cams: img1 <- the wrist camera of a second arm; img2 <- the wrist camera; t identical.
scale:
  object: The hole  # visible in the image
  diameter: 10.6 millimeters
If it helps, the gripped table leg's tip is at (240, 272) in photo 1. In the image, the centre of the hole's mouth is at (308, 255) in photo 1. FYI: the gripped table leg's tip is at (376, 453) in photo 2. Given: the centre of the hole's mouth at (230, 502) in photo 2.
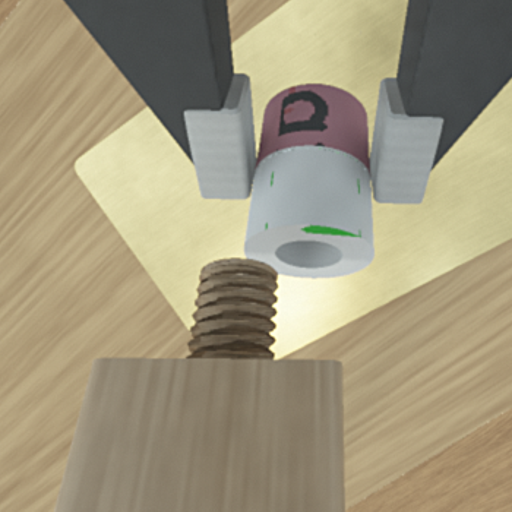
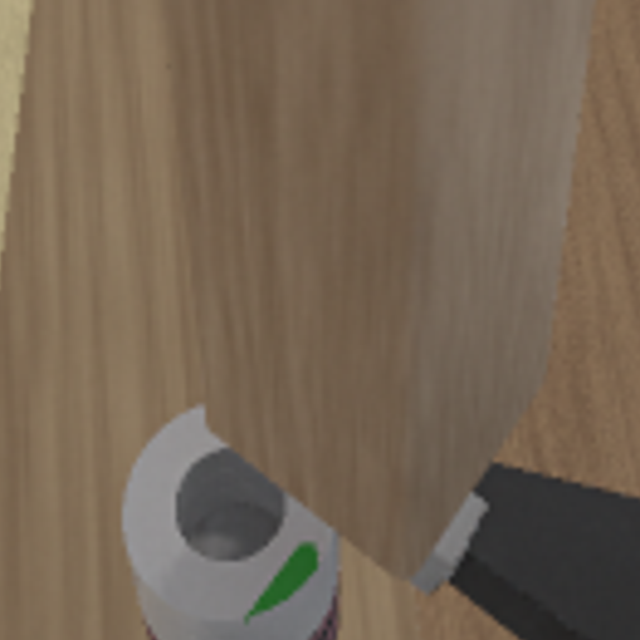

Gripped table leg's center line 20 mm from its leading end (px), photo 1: (219, 471)
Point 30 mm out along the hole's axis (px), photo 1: (296, 500)
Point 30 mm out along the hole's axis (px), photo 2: (211, 340)
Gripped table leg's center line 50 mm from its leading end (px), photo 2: (381, 146)
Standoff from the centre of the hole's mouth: 7.5 mm
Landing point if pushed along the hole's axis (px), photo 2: (375, 490)
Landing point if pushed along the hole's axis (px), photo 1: (248, 219)
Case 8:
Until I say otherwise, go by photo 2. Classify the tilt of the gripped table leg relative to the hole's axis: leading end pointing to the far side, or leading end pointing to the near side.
Far side
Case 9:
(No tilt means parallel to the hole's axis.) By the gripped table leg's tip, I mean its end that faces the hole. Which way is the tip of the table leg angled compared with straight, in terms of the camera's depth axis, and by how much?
Away from the camera, 3°
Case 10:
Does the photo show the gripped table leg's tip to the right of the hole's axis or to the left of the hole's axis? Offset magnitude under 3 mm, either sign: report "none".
Right
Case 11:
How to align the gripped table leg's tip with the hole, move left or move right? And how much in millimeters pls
Left, 13.8 mm
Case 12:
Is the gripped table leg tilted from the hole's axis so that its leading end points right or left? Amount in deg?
Right, 1°
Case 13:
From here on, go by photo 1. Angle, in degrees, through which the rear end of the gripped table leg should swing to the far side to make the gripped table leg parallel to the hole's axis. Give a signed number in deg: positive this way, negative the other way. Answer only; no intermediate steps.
+1
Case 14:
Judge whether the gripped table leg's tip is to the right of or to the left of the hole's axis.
Left
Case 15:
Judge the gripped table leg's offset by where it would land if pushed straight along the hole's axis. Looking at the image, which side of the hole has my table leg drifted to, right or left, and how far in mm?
Left, 9.3 mm
